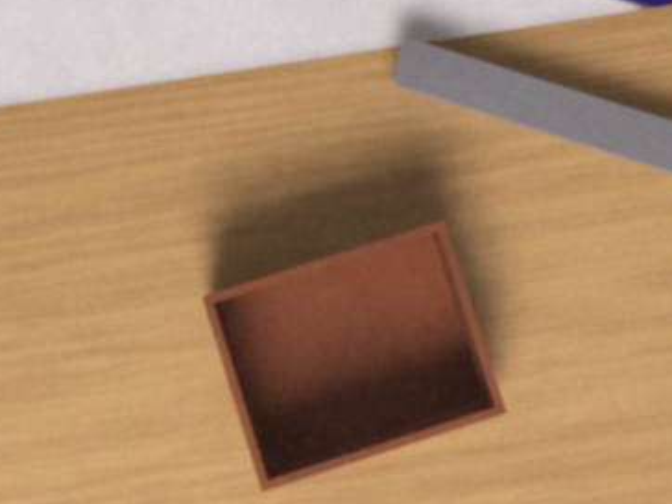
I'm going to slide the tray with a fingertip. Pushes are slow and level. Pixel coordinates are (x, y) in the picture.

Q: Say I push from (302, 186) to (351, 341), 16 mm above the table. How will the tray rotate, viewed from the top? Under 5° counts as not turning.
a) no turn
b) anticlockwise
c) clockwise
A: a

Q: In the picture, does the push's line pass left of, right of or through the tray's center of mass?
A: Through it

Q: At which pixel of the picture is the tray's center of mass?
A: (352, 350)

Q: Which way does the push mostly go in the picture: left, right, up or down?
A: down
